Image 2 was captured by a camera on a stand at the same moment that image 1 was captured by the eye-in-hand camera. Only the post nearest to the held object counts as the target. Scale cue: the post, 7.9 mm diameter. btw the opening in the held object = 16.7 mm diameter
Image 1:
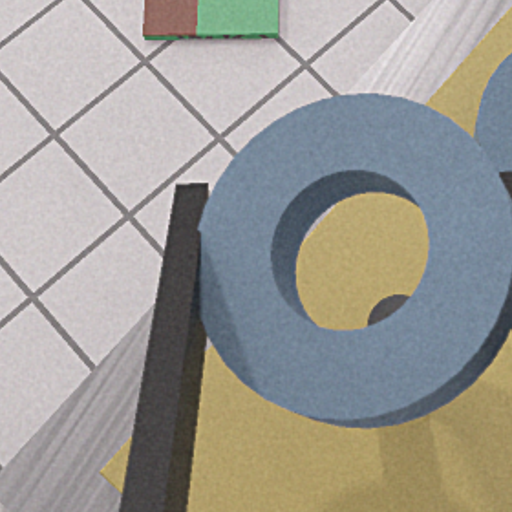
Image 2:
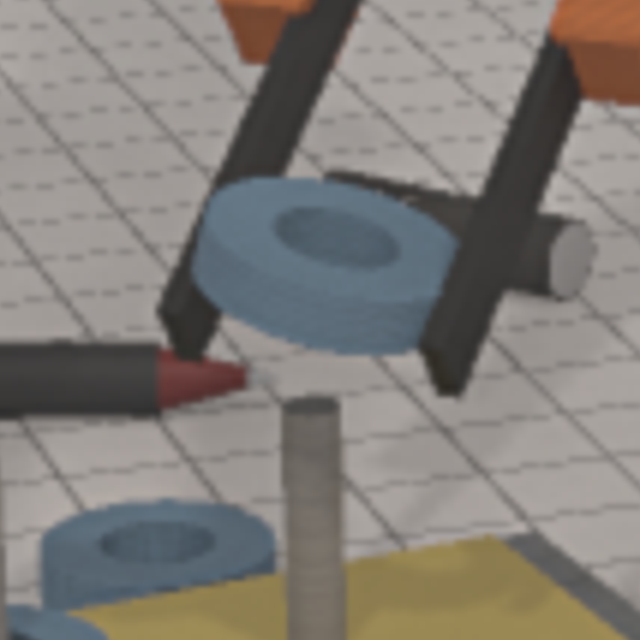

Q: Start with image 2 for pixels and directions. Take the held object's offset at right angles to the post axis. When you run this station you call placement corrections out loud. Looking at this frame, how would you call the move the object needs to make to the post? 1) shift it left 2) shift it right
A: 1
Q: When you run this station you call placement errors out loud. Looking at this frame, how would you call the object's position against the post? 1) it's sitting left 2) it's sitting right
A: 2
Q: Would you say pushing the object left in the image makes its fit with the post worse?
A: No
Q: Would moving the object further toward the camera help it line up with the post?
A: No
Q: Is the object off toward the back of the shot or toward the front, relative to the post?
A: Toward the front
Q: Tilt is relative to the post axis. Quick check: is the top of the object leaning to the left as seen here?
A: No.
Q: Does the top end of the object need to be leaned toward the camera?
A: No
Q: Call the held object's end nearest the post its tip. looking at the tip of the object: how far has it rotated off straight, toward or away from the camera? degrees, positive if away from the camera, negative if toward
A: +7°
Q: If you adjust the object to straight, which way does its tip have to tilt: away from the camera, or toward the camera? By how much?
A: Toward the camera, 7 degrees
